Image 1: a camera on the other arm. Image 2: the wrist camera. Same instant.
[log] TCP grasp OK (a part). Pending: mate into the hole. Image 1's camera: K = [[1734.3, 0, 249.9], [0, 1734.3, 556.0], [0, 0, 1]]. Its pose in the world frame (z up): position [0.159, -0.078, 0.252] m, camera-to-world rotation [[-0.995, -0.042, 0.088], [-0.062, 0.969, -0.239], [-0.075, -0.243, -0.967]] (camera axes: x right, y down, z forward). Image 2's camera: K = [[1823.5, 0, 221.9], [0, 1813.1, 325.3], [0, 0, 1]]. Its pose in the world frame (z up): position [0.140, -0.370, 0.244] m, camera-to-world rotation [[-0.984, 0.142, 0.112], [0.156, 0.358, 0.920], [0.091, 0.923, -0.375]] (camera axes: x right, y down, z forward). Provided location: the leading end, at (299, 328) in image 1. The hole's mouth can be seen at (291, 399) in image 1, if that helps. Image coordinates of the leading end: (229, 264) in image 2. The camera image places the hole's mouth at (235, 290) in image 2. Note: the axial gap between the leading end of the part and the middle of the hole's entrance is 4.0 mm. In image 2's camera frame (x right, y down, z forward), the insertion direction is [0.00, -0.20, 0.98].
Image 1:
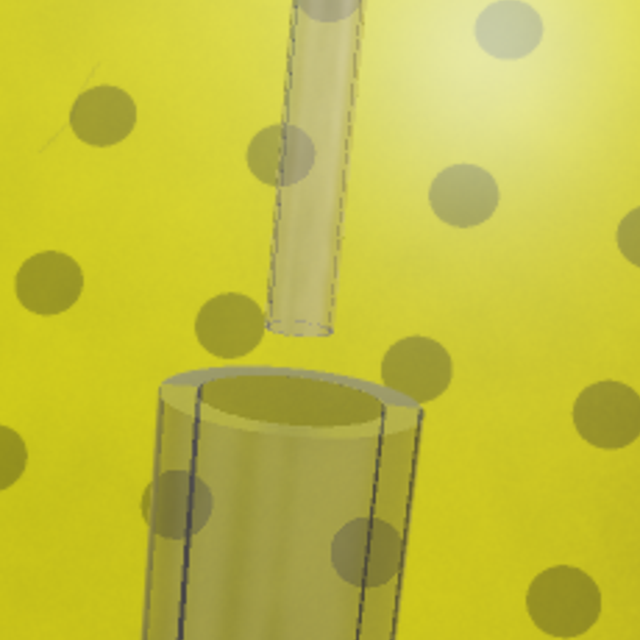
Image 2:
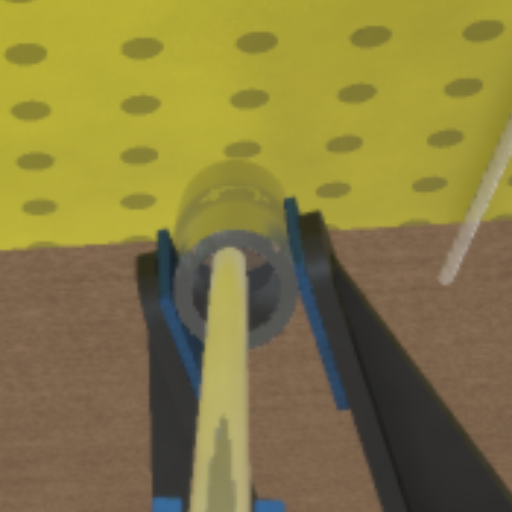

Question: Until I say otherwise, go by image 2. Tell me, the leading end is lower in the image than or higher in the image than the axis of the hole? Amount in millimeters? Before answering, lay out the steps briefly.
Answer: Leading end at (229, 264), hole at (235, 290)
Gap along the axis ≈ 4.0 mm
Pushed straight in, it lands at (229, 259)
Its miss has a component of 31.1 px toward the top of the picture
Scale that way ≈ 6.51 px/mm
Offset = 31.1 / 6.51 = 4.8 mm
=> 4.8 mm higher
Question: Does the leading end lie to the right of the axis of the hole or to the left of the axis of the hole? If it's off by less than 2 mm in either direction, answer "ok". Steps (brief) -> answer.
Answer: Leading end at (229, 264), hole at (235, 290)
Gap along the axis ≈ 4.0 mm
Pushed straight in, it lands at (229, 259)
Its miss has a component of 6.4 px to the left
Scale that way ≈ 6.64 px/mm
Offset = 6.4 / 6.64 = 1.0 mm
=> ok
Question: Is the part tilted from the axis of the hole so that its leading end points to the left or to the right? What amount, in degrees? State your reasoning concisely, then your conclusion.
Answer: Leading end at (229, 264)
50 mm back along its center line: (226, 333)
If it were straight, that would be at (228, 332)
The difference has a component of 2.3 px to the left
At about 8.24 px/mm, that's 2.3 / 8.24 = 0.3 mm
Its rear end leans asin(0.3 / 50) = 0° that way
=> 0°
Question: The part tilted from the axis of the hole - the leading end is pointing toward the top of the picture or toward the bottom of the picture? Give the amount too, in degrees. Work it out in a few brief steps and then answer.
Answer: Leading end at (229, 264)
50 mm back along its center line: (226, 333)
If it were straight, that would be at (228, 332)
The difference has a component of 1.2 px toward the bottom of the picture
At about 8.03 px/mm, that's 1.2 / 8.03 = 0.1 mm
Its rear end leans asin(0.1 / 50) = 0° that way
=> 0°
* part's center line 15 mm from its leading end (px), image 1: (318, 116)
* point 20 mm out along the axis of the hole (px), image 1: (319, 108)
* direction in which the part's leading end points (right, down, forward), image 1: [-0.08, 0.94, 0.34]
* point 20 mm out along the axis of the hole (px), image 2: (236, 316)
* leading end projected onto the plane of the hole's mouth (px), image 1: (293, 382)
